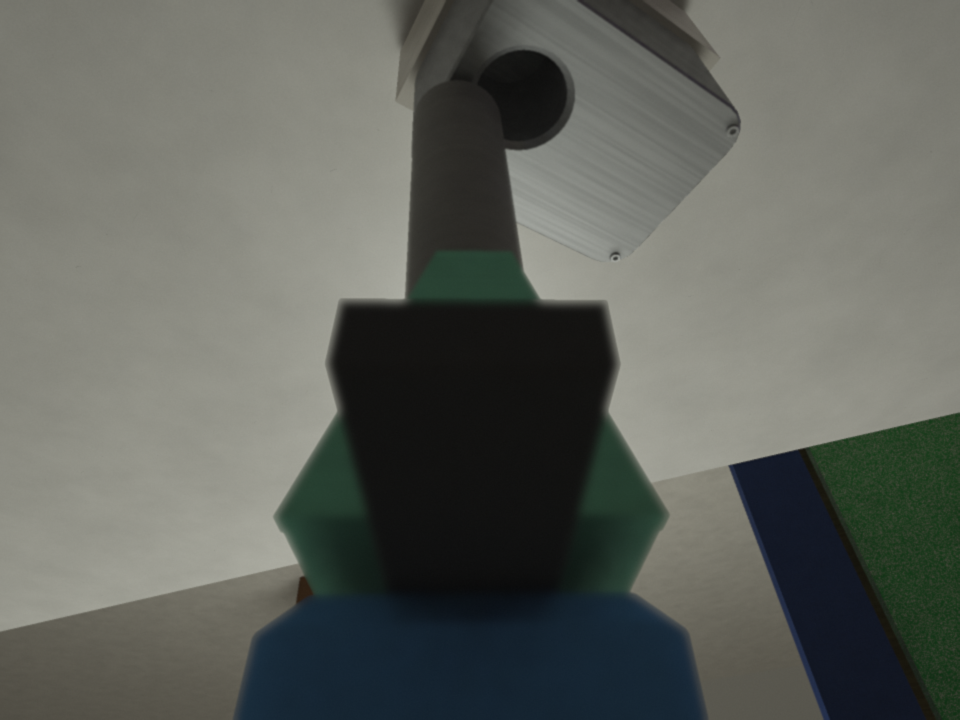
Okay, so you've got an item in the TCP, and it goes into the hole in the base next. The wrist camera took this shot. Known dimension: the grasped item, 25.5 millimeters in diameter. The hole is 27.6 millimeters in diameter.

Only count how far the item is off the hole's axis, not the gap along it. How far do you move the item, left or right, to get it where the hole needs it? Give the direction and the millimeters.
19.5 mm right
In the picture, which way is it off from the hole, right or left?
left
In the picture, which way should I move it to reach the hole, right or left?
right
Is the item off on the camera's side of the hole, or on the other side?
the other side
